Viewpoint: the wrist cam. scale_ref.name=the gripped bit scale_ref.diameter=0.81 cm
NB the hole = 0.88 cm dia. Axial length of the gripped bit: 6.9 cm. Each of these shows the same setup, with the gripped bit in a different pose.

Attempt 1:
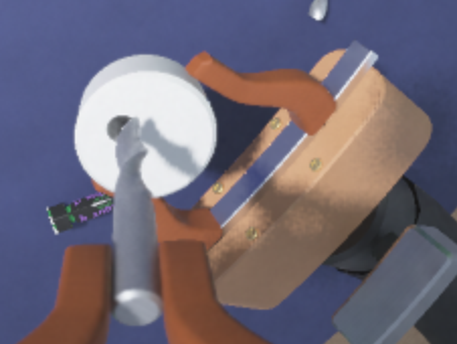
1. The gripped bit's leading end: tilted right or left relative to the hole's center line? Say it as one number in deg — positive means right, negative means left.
0
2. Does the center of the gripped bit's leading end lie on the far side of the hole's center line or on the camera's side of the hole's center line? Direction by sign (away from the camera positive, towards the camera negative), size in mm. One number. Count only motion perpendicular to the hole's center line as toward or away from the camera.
-3
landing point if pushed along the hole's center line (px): (131,118)
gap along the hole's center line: 8 mm

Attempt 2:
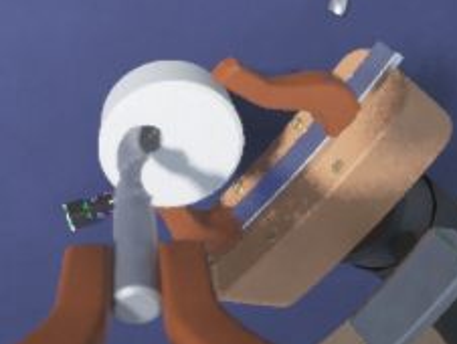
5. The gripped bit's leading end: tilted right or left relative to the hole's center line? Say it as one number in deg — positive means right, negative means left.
-1
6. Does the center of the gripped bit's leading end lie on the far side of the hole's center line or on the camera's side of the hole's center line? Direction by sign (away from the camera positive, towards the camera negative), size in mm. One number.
-2
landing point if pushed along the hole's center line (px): (131,132)
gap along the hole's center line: 4 mm
